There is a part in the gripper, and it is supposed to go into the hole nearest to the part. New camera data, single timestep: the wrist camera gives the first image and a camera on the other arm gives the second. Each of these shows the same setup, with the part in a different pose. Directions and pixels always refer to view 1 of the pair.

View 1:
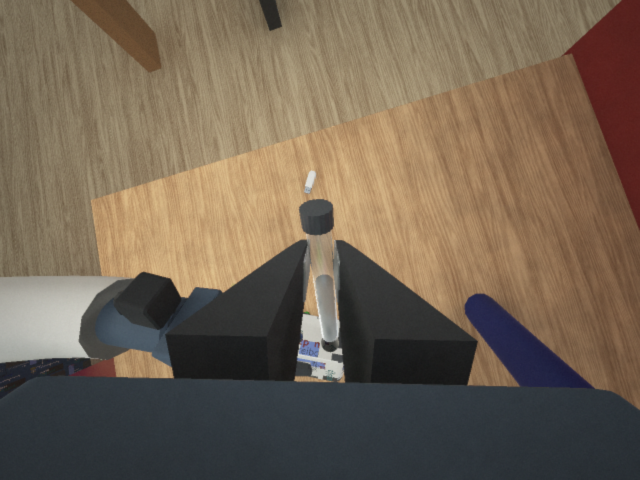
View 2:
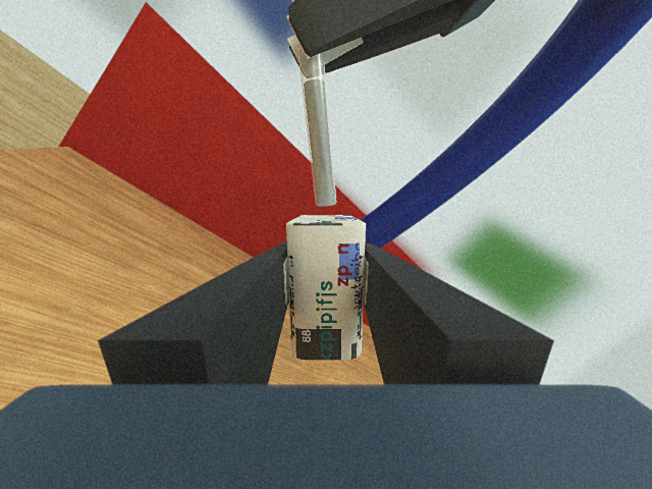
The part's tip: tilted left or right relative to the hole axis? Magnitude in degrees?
Right, 6.1°

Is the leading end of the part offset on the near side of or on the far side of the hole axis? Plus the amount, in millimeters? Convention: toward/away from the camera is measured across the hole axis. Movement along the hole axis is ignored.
Far side, 3 mm
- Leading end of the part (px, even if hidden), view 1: [330, 334]
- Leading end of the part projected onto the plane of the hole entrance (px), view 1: [329, 338]

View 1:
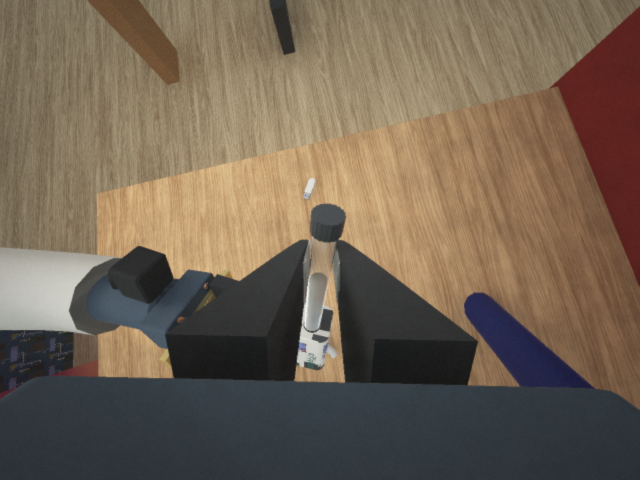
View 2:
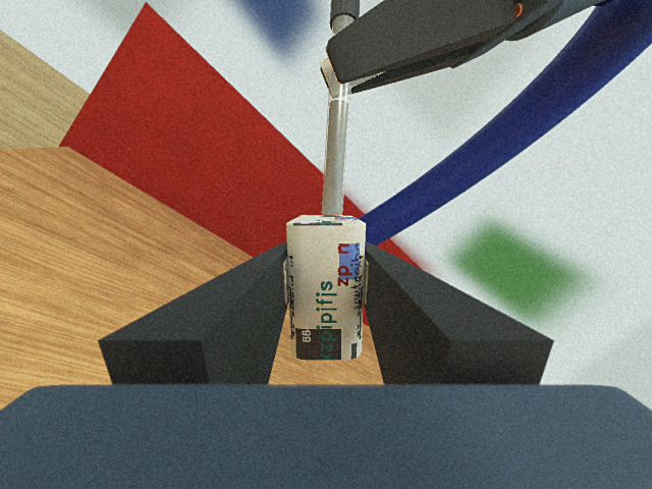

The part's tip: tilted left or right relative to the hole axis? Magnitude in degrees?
Left, 2.3°

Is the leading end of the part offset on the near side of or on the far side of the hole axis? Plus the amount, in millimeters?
0 mm
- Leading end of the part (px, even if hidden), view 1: [312, 323]
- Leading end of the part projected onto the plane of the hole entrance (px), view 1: [312, 324]
